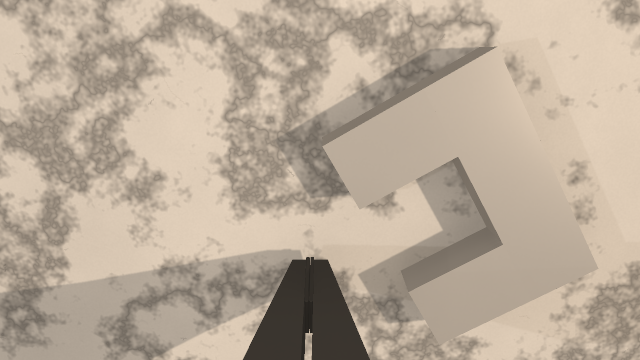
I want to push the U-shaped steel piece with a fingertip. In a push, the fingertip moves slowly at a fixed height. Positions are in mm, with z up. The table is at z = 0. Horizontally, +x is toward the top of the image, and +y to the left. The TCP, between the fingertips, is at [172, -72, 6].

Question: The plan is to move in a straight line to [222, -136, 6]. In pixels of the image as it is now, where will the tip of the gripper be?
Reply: [510, 131]

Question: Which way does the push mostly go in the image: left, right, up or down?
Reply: right

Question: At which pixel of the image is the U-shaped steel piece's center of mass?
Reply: [469, 196]

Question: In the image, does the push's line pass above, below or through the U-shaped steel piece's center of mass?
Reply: Above it

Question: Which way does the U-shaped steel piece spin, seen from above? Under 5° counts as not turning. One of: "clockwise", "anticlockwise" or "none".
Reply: clockwise

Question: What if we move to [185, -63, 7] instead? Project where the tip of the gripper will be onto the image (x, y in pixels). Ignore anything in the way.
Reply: [286, 241]

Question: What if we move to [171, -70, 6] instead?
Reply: [304, 275]
